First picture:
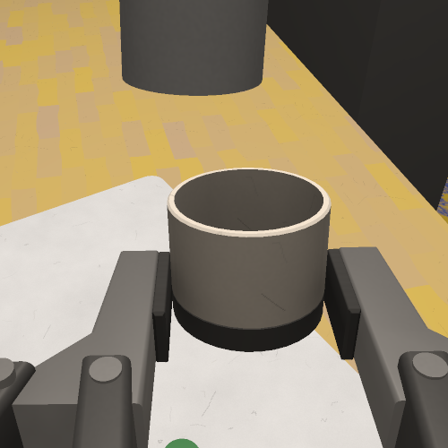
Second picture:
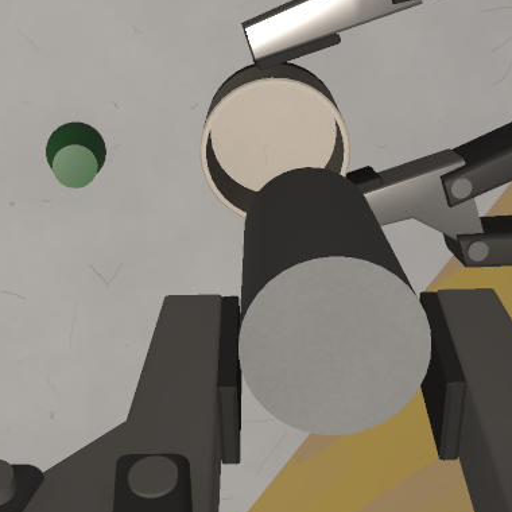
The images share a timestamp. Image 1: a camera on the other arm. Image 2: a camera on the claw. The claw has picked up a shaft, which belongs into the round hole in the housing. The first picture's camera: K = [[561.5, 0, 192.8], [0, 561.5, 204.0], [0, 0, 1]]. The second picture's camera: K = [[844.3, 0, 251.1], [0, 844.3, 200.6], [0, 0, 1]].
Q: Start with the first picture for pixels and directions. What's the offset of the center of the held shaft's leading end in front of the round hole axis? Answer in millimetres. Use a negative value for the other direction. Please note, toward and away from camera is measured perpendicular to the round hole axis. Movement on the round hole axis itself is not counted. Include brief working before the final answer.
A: The first picture: tip at (192, 76), round hole at (247, 196)
The second picture: tip at (309, 230), round hole at (275, 153)
Let g be the gap along the axis, d the offset away from the first picture's camera, and s the offset to the right in the first picture
s ≈ -9.4 mm
In the first picture it looks 19.5 mm out along the axis: 0.91 g + 0.41 d + 0.02 s = 19.5
In the second picture it looks 4.9 mm across the axis (right is positive): -0.98 d - 0.21 s = 4.9
Solving: g = 23.0 mm, d = -3.0 mm
Answer: 3.0
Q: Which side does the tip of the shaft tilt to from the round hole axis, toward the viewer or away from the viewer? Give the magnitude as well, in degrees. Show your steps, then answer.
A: If it were straight, the shaft would be seen about 78° from end-on
It's seen about 76° from end-on
Its tail end leans 78 - 76 = 2° toward the viewer, so its tip points away from the viewer
Answer: Away, 2°
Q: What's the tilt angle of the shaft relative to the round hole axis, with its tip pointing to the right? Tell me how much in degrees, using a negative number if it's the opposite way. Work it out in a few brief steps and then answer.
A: Tip at (192, 76)
10 mm back along its center line: (193, 13)
If it were straight, that would be at (190, 12)
The difference has a component of 3.6 px to the right
At about 6.4 px/mm, that's 3.6 / 6.4 = 0.6 mm
Its tail end leans asin(0.6 / 10) = 3° that way, so its tip points to the left
Answer: -3
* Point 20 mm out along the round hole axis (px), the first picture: (248, 89)
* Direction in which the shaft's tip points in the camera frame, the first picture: [-0.02, 0.90, 0.44]
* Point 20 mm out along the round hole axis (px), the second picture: (277, 181)
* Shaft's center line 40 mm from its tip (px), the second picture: (327, 316)
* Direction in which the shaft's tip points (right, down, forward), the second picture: [0.01, -0.24, 0.97]
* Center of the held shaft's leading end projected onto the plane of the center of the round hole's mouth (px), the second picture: (302, 192)
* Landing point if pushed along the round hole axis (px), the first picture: (196, 204)
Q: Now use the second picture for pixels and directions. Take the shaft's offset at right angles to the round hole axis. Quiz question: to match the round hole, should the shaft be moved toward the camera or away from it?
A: Toward it
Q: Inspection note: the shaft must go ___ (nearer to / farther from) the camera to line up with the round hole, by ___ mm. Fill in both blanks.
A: Nearer to, 8.8 mm
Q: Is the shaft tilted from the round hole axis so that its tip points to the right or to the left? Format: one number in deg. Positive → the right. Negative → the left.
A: -1
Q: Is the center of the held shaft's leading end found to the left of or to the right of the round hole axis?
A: Right
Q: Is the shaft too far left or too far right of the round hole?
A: right
